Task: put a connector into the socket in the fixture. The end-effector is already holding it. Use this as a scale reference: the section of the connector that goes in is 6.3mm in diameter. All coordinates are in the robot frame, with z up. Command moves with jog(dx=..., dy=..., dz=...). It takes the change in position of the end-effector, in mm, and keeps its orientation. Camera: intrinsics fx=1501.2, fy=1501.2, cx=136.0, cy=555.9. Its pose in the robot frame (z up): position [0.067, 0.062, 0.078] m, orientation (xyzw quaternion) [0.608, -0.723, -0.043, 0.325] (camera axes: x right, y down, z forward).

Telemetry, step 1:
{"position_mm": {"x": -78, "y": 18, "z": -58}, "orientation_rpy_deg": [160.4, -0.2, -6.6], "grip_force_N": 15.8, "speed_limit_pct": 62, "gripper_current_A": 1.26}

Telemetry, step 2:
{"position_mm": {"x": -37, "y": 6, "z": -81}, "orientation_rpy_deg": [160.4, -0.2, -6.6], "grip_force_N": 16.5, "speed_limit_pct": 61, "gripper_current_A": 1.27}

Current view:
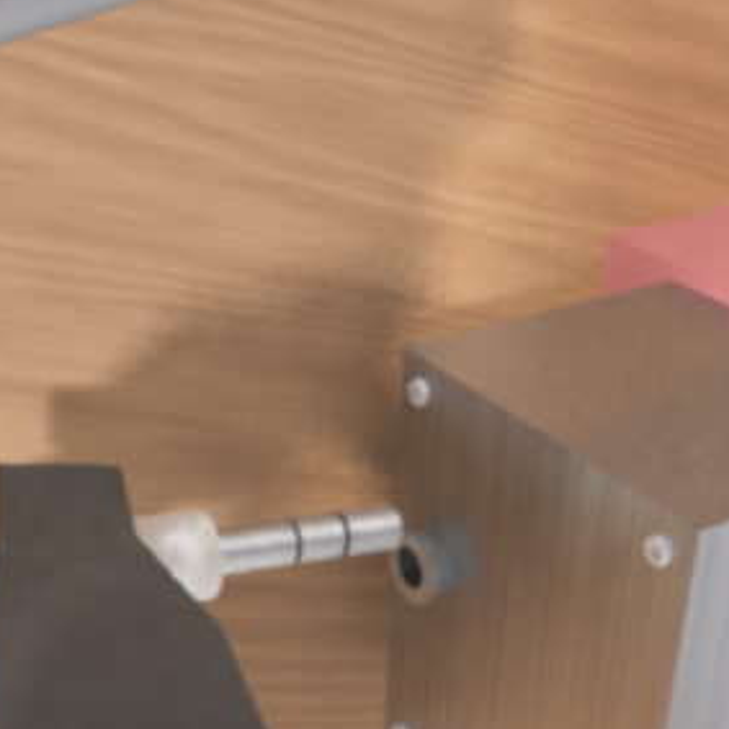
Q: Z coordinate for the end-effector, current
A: -81 mm
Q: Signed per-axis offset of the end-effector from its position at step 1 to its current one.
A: {"x": 41, "y": -12, "z": -23}
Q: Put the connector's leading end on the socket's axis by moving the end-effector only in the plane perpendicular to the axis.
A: jog(dx=-18, dy=0, dz=-13)
